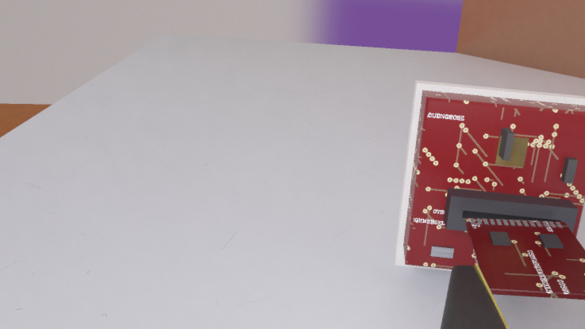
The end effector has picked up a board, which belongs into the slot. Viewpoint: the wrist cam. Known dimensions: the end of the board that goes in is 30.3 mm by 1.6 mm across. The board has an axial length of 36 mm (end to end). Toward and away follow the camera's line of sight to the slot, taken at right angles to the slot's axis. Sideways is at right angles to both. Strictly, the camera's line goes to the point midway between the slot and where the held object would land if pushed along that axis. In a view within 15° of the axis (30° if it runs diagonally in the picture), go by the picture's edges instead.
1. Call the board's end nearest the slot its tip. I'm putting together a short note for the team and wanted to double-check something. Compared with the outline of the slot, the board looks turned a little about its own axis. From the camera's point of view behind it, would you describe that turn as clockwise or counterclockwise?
Counterclockwise
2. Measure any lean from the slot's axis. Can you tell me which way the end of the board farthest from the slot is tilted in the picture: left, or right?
Left
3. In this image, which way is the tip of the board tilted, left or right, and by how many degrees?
Right, 4 degrees
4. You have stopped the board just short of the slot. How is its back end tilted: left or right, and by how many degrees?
Left, 4°
